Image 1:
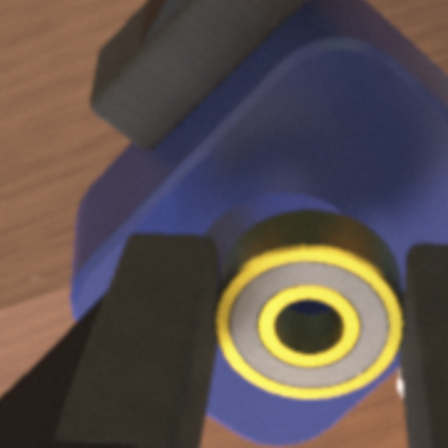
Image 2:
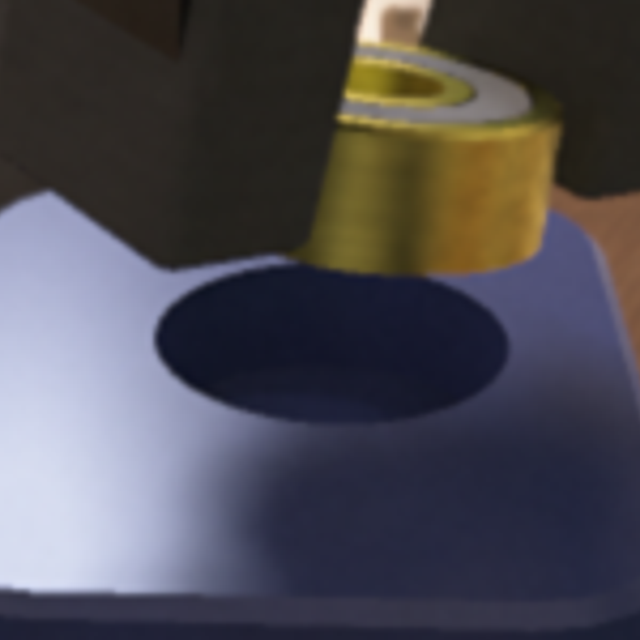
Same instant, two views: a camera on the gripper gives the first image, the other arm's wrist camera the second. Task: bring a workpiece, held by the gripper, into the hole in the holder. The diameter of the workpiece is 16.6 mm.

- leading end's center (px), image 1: [310, 286]
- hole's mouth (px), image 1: [279, 269]
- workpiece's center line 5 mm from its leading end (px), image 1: [309, 319]
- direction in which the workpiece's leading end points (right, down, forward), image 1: [0.03, -0.53, 0.84]
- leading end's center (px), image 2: [356, 213]
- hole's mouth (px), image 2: [331, 337]
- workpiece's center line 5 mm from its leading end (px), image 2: [371, 103]
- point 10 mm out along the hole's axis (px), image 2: [338, 142]
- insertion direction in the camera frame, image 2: [-0.02, 0.87, 0.49]
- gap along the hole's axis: 8.1 mm
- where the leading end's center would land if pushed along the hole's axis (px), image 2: [349, 373]
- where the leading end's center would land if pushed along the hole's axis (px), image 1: [299, 239]
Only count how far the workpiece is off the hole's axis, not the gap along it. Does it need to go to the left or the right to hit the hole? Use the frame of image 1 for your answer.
left
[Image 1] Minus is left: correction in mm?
-2.5 mm
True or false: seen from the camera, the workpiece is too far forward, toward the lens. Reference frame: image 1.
True
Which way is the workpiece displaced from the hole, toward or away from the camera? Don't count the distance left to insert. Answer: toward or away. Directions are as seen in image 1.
toward
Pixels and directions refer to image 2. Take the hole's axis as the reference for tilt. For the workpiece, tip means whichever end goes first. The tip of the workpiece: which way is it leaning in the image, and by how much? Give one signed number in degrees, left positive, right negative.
5°
